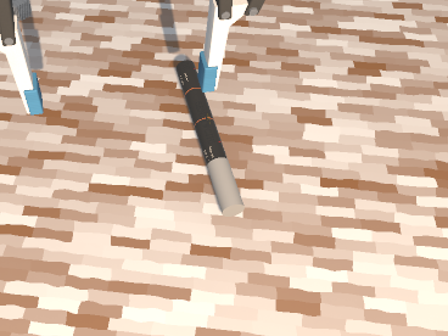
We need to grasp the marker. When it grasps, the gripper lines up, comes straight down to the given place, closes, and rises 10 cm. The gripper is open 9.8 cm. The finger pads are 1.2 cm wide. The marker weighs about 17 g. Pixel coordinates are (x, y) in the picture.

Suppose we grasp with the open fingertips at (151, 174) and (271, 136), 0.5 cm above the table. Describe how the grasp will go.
It's held firmly, and lifts cleanly.
